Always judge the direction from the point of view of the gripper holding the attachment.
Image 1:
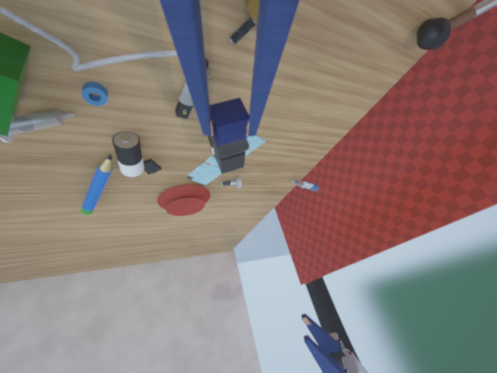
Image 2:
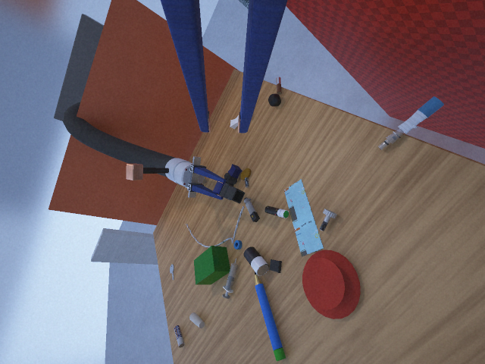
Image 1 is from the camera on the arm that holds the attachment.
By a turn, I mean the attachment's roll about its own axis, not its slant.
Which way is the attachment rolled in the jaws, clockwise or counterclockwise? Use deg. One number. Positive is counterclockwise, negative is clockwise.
20.2
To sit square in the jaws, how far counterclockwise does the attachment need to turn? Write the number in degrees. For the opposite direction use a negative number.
-20.2
